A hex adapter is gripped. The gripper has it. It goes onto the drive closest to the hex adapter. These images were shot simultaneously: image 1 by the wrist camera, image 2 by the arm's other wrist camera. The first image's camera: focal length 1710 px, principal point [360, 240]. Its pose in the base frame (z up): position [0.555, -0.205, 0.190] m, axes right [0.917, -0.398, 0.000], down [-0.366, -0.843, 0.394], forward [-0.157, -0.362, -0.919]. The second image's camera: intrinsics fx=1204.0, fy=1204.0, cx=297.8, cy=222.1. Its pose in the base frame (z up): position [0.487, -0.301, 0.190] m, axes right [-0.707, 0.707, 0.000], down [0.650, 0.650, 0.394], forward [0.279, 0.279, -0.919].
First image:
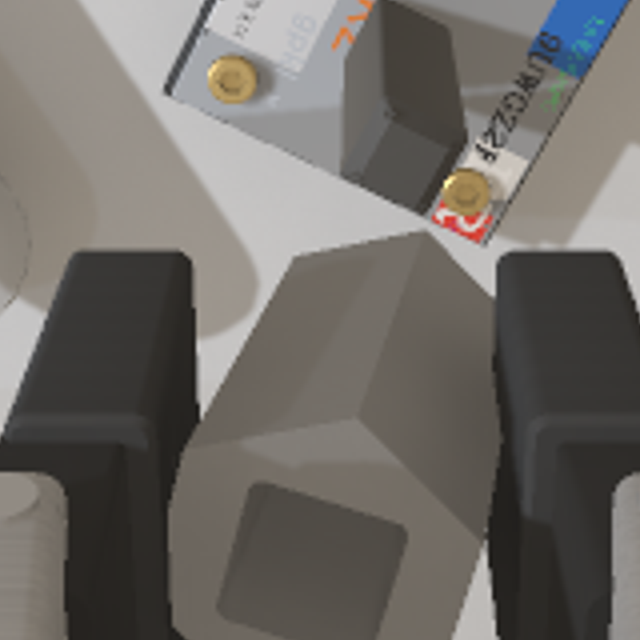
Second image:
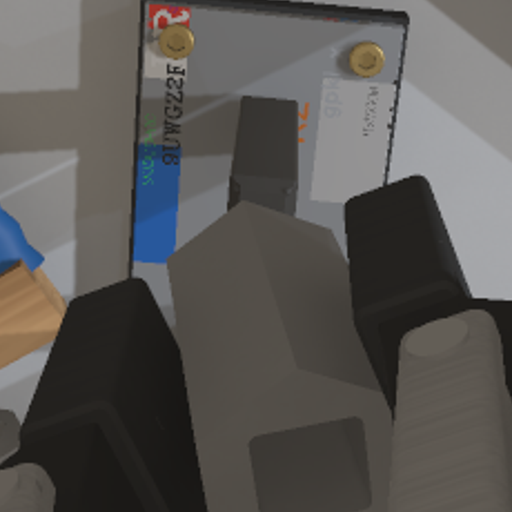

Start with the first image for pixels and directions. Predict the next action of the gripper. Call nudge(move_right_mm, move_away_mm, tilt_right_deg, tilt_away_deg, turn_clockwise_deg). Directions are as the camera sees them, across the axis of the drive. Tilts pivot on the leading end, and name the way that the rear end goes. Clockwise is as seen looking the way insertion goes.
nudge(2.1, -4.0, 8, 5, 12)
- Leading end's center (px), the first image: [389, 349]
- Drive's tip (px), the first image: [404, 162]
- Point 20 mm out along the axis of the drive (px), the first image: [410, 245]
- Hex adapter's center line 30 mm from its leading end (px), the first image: [326, 529]
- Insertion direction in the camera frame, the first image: [0.00, -0.39, 0.92]
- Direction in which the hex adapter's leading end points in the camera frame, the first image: [0.15, -0.31, 0.94]
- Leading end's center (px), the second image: [255, 285]
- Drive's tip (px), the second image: [261, 213]
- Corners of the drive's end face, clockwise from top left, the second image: [234, 184], [292, 189], [286, 241], [230, 236]
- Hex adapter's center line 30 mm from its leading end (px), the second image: [300, 437]
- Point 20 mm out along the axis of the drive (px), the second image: [256, 277]
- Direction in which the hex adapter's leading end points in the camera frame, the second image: [-0.17, -0.41, 0.90]
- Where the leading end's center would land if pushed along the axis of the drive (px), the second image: [262, 183]
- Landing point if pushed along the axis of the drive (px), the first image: [384, 202]
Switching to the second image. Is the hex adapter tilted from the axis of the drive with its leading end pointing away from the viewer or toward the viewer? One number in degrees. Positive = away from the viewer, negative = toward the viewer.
0
